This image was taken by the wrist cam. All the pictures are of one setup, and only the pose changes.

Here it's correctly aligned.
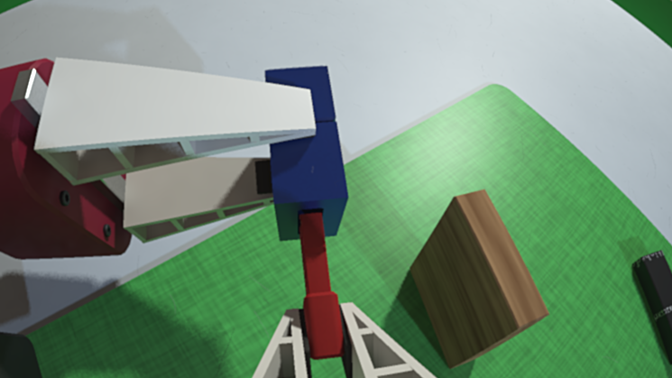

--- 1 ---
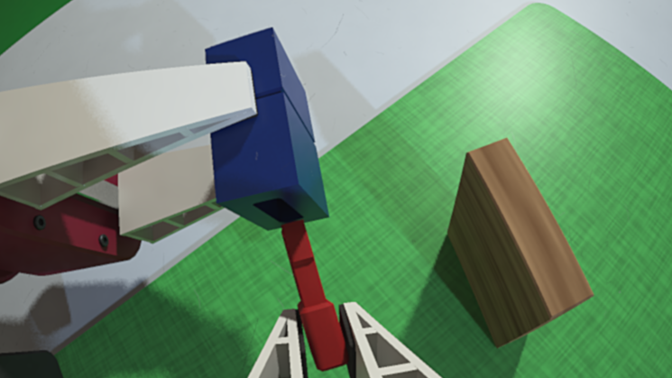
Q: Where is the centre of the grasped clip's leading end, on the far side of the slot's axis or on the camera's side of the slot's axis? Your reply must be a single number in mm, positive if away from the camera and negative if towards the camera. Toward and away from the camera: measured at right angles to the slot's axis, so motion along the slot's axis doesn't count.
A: 11.3
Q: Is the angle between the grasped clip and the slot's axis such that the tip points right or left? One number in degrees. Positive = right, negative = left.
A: -6.3
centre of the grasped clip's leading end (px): (291, 226)
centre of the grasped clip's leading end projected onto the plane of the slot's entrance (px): (290, 219)
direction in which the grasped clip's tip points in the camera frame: [-0.27, -0.94, 0.20]

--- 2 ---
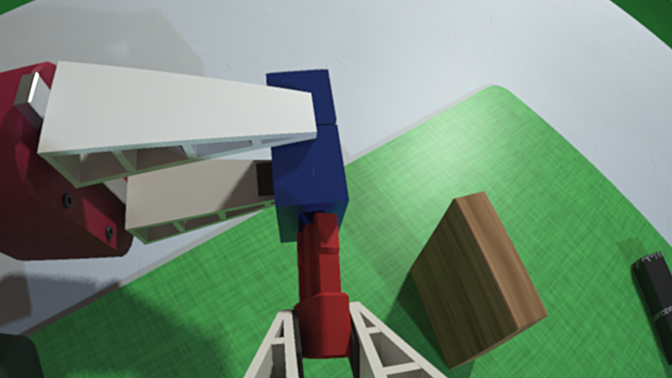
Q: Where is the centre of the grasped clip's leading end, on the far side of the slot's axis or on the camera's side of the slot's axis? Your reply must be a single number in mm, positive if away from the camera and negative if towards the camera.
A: -1.2
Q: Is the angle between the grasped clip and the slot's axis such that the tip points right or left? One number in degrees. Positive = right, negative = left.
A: 4.0
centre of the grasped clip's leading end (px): (315, 224)
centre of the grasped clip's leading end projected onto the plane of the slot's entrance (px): (315, 222)
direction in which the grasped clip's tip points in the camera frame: [-0.04, -0.91, 0.42]

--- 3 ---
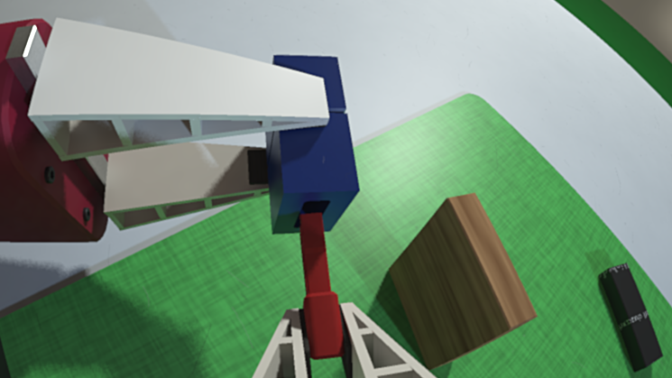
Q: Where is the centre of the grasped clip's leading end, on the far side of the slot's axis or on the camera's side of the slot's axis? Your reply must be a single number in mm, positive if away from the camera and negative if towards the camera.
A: 5.0
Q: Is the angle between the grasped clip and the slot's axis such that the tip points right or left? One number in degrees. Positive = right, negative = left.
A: -0.4
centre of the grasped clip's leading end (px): (309, 224)
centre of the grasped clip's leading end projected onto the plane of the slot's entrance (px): (309, 220)
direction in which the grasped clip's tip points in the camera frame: [-0.11, -0.90, 0.41]

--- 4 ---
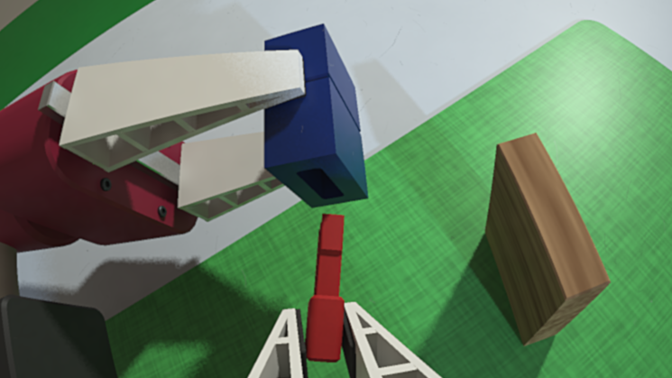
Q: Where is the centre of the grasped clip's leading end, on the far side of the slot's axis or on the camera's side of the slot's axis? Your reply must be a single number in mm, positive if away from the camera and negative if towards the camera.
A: 6.7
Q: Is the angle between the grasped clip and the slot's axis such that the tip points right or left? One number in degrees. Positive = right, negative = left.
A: 7.9
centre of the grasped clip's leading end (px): (330, 223)
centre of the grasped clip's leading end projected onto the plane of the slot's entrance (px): (328, 192)
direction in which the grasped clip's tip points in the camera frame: [0.08, -0.93, 0.36]

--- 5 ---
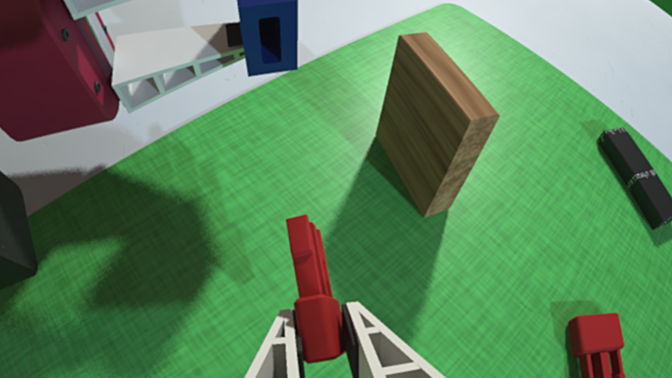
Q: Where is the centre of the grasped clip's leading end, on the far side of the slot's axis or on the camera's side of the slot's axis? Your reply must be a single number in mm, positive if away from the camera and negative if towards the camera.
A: 8.5
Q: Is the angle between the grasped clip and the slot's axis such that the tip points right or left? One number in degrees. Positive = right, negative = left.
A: 0.9
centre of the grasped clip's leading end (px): (304, 225)
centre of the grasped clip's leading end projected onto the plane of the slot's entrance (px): (272, 56)
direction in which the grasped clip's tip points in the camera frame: [-0.18, -0.91, 0.38]

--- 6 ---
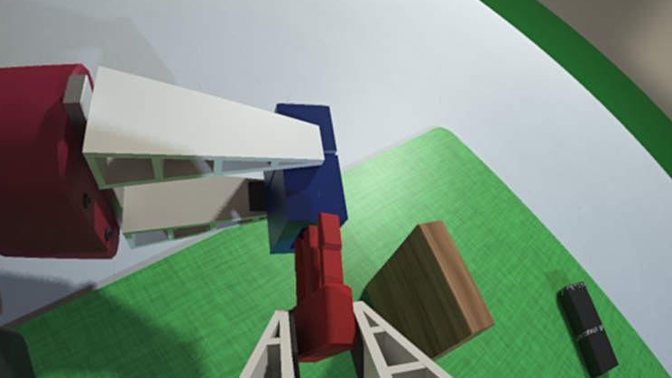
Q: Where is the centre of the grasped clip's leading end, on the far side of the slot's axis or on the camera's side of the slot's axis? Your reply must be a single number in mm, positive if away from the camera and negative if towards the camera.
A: -17.0
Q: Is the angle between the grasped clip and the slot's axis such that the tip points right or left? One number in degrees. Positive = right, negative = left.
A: 4.1
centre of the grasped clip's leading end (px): (315, 229)
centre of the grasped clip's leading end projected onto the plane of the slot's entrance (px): (314, 222)
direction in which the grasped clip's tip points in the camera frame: [-0.04, -0.82, 0.57]

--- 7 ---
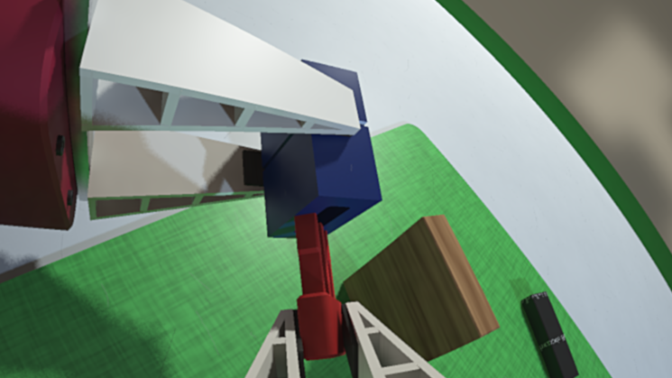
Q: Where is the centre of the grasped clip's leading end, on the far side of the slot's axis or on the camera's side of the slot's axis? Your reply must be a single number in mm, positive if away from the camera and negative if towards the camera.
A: 2.4
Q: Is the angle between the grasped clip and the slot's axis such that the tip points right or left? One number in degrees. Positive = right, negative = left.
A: 0.0
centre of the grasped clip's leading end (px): (311, 224)
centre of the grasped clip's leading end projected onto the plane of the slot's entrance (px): (311, 224)
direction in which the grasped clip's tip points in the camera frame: [-0.11, -0.90, 0.41]
